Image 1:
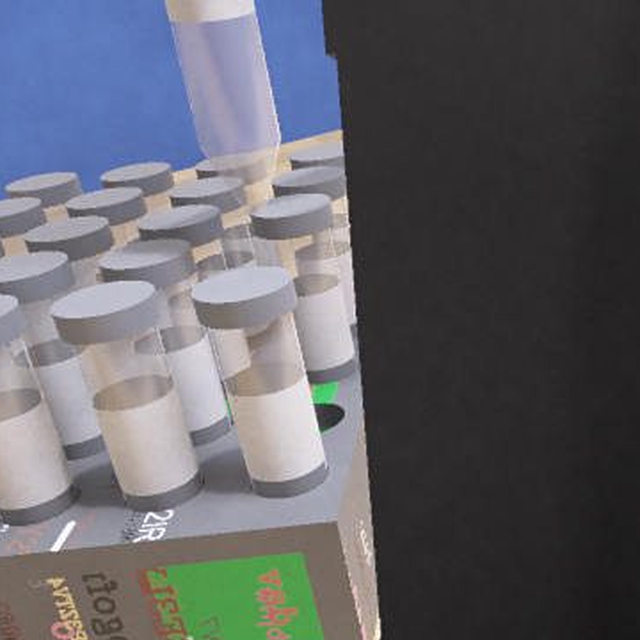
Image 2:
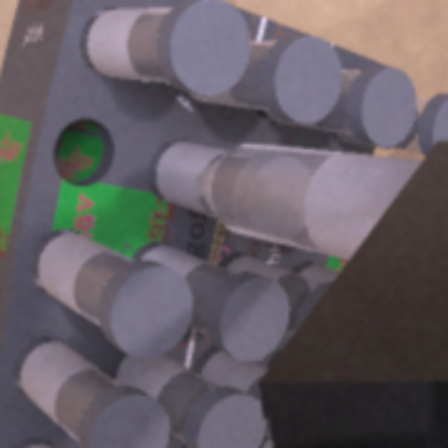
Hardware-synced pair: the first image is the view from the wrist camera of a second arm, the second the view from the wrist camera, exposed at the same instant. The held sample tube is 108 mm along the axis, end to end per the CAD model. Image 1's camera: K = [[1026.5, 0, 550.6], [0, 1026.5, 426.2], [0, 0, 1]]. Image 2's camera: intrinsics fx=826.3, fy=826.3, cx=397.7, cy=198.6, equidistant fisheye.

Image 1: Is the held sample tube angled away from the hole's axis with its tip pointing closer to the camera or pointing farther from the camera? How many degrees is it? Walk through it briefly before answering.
If it were straight, the held sample tube would be seen about 76° from end-on
It's seen about 72° from end-on
Its back end leans 76 - 72 = 4° closer to the camera, so its tip points farther from the camera
Answer: Farther, 4 degrees

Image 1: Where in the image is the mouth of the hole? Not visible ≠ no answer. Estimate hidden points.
(310, 419)

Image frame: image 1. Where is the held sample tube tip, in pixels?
(256, 210)

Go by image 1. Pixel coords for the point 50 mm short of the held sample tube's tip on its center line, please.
(215, 27)

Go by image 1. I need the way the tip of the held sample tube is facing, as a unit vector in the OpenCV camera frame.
[0.06, 0.85, 0.52]

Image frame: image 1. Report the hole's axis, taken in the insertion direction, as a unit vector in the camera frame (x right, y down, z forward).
[0.09, 0.87, 0.48]

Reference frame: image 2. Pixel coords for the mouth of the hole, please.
(84, 152)

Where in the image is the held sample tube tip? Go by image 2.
(204, 181)

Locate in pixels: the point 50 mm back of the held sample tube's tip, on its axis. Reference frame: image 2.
(333, 203)

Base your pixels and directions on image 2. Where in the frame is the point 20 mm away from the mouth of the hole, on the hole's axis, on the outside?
(112, 160)

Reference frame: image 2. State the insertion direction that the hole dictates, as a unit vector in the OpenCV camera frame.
[-0.73, -0.17, 0.66]

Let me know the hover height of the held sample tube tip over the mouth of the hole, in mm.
69.2 mm

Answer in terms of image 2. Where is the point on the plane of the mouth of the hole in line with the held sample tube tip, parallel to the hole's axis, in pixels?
(88, 149)

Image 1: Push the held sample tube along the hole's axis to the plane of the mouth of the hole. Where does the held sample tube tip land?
(305, 421)

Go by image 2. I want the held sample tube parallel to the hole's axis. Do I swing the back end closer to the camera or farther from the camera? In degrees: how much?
Farther, 2 degrees

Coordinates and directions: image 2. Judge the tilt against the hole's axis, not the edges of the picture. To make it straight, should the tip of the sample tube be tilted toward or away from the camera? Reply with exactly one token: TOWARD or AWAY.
TOWARD
